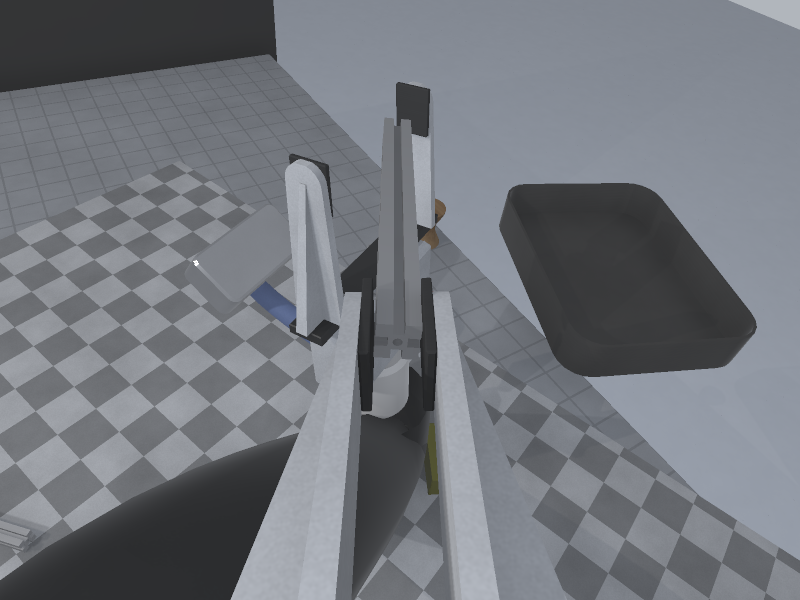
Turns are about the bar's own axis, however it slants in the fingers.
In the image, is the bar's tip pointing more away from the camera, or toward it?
away
